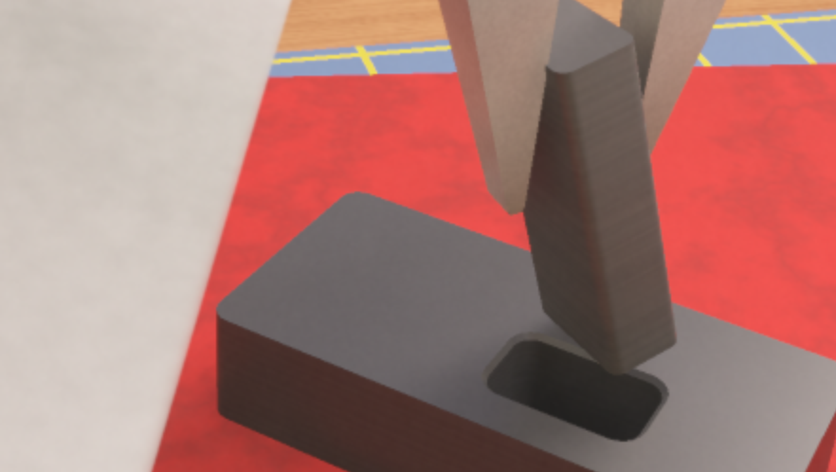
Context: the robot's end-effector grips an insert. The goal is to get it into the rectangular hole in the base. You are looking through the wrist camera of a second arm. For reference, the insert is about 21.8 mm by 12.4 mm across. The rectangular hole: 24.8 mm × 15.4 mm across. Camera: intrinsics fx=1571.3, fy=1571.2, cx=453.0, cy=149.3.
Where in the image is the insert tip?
(608,323)
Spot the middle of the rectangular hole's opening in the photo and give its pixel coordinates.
(575,384)
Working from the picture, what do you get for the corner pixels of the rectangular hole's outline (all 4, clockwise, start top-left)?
(523,330), (670,385), (631,443), (479,383)
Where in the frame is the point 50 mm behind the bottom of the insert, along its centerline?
(559,48)
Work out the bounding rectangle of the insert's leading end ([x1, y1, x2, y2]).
[537, 272, 682, 378]
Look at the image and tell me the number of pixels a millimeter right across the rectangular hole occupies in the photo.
6.7
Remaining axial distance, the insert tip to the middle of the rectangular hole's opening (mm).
4.8 mm
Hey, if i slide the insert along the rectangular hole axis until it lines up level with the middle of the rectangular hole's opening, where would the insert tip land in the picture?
(604,348)
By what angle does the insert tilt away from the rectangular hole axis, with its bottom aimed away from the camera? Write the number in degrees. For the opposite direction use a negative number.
5
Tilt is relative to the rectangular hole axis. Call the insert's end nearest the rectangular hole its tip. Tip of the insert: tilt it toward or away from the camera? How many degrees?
Toward, 5°
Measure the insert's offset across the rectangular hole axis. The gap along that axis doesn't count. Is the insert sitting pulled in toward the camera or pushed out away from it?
Pushed out away from the camera, 10.0 mm.
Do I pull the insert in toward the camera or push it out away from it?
Pull it in toward the camera, 10.0 mm.
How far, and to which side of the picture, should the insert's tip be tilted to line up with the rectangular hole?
14° to the left
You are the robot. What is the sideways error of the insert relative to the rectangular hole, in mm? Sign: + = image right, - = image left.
+3.6 mm
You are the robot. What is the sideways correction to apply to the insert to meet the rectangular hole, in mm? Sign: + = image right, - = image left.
-3.6 mm
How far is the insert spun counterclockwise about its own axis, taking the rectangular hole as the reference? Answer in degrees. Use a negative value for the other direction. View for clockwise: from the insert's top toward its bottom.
-32
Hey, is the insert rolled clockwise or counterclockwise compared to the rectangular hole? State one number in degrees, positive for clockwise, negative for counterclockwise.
32
